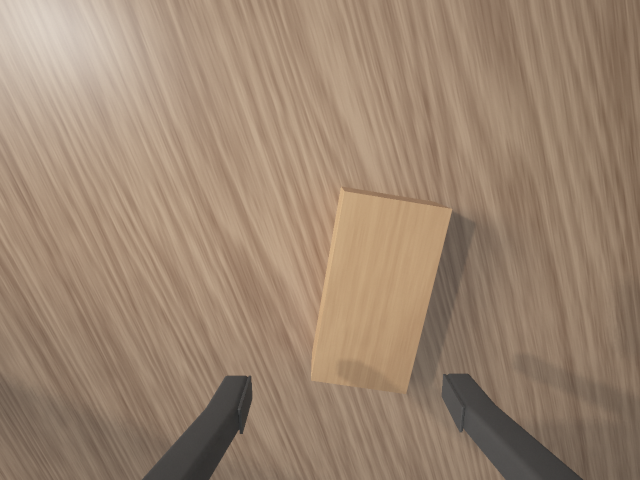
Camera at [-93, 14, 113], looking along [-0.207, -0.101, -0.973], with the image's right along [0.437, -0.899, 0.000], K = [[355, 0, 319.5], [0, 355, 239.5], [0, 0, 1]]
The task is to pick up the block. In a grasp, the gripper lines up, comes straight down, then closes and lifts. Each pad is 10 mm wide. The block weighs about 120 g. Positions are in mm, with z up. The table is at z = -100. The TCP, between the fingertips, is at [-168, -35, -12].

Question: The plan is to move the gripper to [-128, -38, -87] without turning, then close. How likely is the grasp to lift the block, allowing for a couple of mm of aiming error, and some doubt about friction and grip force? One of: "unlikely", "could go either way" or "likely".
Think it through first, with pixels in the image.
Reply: Open fingertips: [308, 252] and [438, 250]
Their height above the table: 13 mm
Way in: clear.
The fingers overlap it by 17 mm from their tips.
Width at the pads: 58 mm
Once gripped, the pads press on it about 5° from head-on.
Weight: about 120 g
Center of mass: [373, 289], 23 mm horizontally from the middle of where it's gripped
The pads can hold that.
Answer: likely

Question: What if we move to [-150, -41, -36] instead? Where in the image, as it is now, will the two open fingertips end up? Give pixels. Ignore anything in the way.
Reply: [290, 326] and [457, 325]

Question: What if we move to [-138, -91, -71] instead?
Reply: [385, 316] and [520, 314]
